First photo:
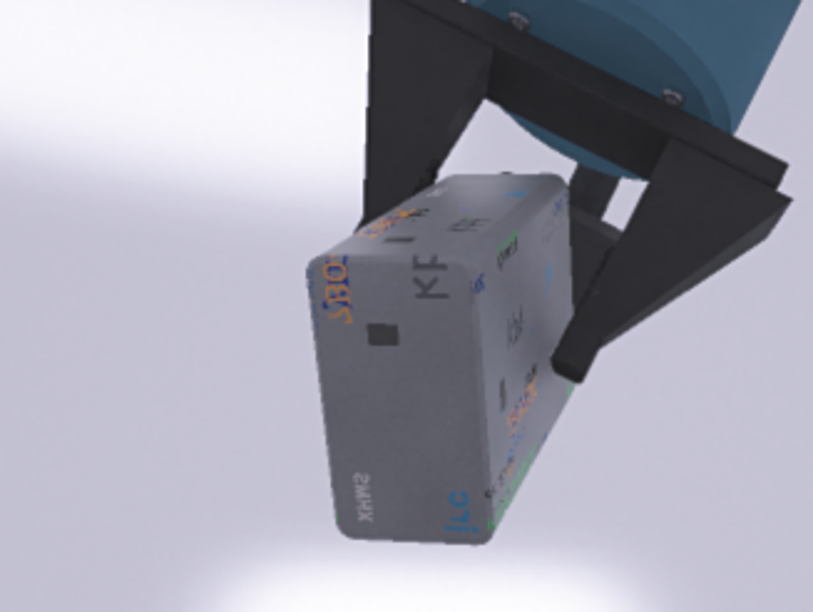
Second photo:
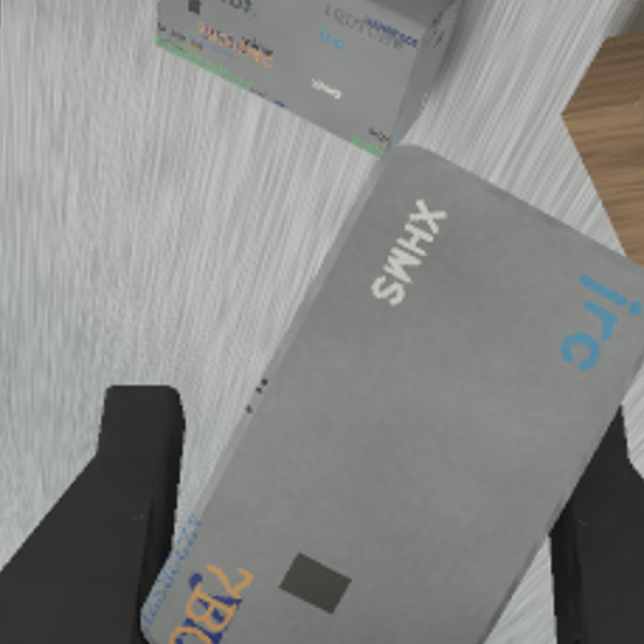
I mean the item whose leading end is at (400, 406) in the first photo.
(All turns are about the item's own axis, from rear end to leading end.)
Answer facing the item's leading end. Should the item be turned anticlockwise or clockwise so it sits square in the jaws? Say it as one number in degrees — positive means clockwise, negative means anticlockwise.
27
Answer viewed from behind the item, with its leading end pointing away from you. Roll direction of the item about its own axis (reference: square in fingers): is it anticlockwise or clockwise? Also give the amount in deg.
Clockwise, 27°
